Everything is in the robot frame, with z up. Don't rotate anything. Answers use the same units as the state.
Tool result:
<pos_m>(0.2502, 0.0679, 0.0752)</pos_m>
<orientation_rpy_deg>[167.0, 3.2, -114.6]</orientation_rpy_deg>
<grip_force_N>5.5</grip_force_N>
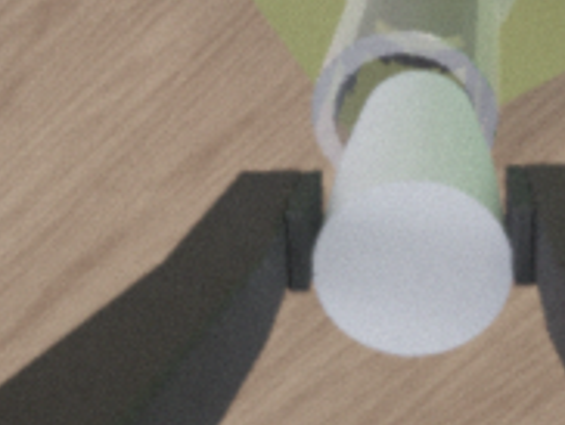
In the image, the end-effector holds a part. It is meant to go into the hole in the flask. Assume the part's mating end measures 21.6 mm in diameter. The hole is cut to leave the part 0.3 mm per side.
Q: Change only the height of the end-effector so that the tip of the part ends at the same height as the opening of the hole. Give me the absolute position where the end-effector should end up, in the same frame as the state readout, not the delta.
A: (0.2502, 0.0679, 0.0743)
